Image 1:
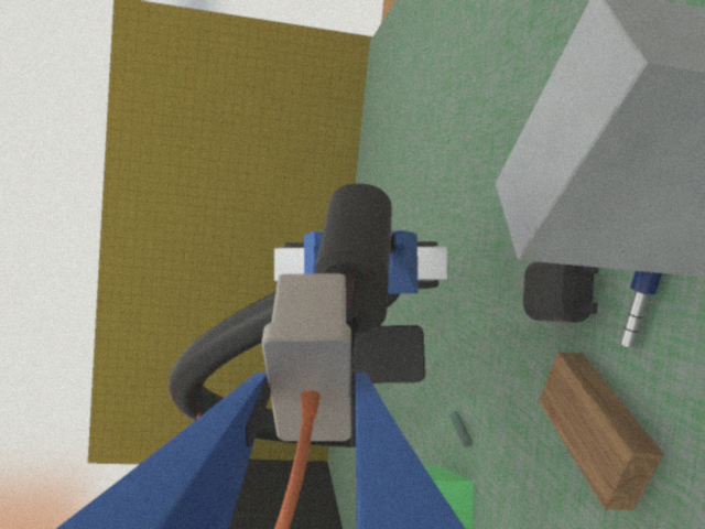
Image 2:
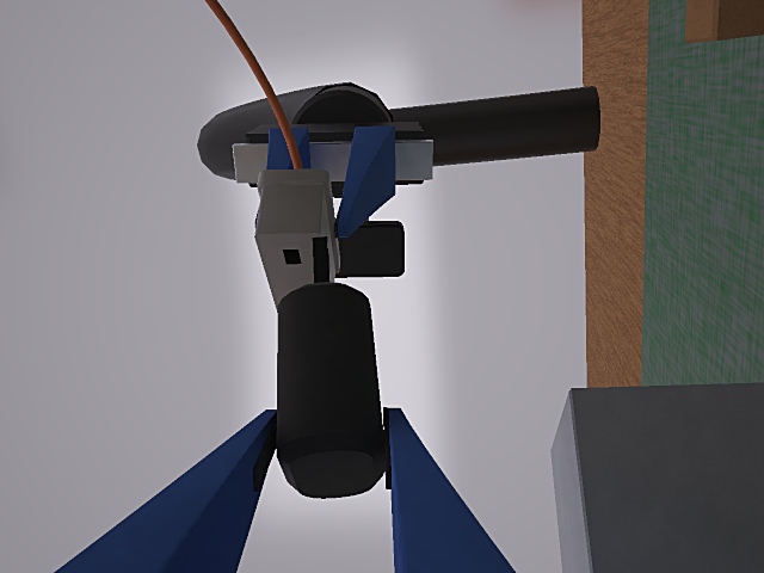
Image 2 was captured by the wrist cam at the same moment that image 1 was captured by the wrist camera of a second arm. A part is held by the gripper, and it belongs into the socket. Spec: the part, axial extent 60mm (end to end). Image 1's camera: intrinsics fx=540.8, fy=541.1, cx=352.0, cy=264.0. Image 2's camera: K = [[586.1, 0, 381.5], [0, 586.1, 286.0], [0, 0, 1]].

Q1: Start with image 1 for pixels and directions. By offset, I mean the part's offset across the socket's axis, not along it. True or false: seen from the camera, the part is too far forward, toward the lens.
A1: False
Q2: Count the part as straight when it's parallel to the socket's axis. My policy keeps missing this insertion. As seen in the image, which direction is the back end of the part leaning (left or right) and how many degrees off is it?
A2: Right, 5 degrees
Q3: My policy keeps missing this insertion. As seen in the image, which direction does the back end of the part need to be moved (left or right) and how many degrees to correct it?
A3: Left, 5 degrees
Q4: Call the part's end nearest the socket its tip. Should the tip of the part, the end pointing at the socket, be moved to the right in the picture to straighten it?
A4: Yes
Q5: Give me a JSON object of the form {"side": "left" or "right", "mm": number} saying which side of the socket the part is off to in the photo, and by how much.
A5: {"side": "right", "mm": 9}
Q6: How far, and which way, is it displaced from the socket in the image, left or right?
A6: 9 mm right
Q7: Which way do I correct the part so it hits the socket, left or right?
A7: left
